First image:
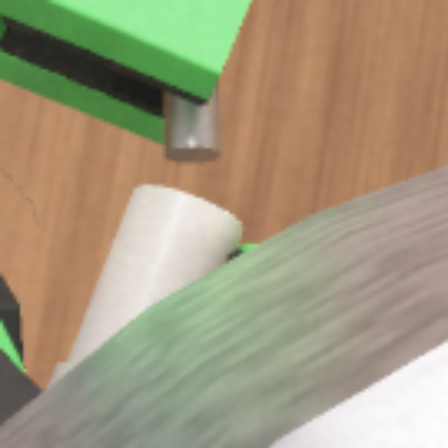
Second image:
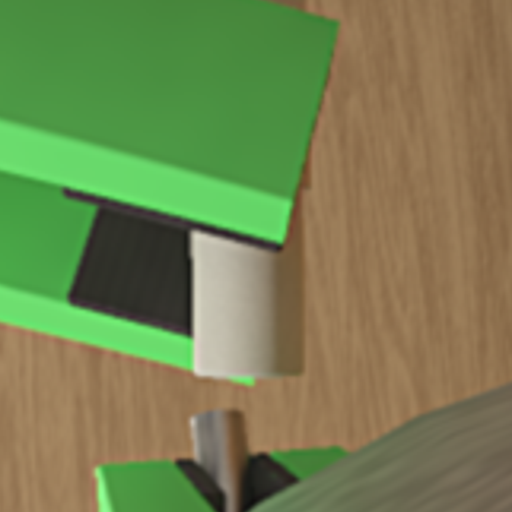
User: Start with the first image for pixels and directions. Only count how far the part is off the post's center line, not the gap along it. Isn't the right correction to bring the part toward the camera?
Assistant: Yes
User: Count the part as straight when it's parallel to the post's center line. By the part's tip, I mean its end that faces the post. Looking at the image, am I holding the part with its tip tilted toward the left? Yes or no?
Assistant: No
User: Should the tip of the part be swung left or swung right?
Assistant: It should be swung left.
